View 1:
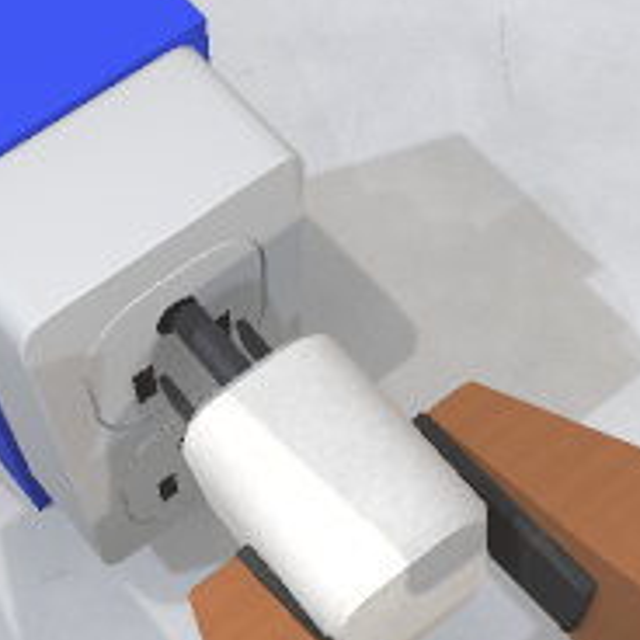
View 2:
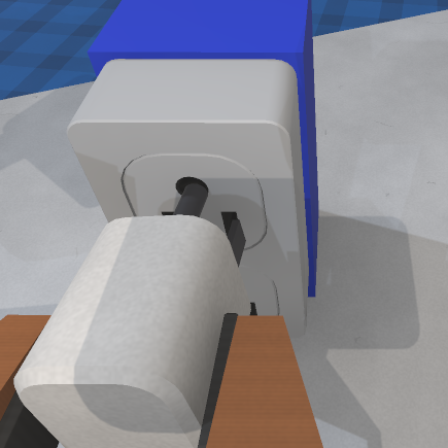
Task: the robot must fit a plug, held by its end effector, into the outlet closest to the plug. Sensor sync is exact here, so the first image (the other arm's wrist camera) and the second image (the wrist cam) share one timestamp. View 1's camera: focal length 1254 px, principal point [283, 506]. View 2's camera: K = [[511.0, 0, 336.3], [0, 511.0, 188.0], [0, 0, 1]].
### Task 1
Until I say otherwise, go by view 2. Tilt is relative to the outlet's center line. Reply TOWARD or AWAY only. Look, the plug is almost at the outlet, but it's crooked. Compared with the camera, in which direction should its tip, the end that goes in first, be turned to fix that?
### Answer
TOWARD
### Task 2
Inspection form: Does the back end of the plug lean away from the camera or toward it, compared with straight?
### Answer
The back end leans 4° toward the camera.
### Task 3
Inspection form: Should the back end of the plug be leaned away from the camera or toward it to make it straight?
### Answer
The back end should be leaned 4° away from the camera.
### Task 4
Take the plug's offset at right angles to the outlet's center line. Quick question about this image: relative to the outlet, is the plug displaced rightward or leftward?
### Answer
It's displaced rightward.
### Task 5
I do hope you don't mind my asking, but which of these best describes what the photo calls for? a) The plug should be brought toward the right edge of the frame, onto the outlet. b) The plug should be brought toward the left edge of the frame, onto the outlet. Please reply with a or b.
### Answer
b
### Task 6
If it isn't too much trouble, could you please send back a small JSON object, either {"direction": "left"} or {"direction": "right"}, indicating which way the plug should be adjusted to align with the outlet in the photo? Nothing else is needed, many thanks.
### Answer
{"direction": "left"}
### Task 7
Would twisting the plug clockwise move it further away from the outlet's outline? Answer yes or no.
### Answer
No
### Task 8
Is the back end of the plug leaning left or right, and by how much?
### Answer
Left, 5°
